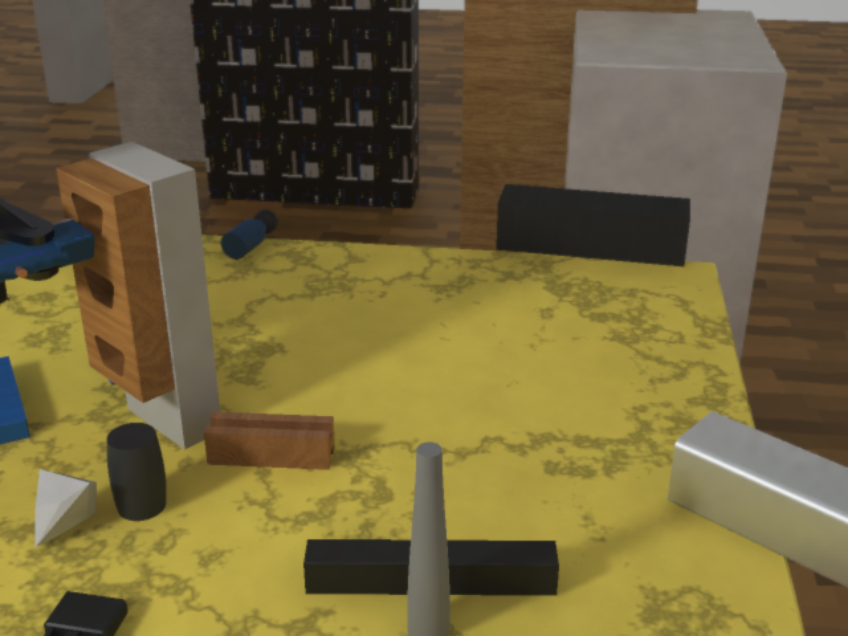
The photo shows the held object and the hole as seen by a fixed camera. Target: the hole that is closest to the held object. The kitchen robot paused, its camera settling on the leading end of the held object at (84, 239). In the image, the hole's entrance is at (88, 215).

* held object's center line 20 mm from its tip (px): (48, 249)
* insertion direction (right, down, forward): [0.70, -0.34, 0.62]
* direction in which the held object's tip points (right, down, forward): [0.76, -0.32, 0.57]
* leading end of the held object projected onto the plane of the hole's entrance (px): (93, 235)
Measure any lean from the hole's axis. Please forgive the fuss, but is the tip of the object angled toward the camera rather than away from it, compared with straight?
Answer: Yes
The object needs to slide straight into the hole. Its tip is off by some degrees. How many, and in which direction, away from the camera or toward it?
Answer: 4 degrees, toward the camera.
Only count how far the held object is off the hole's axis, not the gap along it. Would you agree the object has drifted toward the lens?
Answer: No
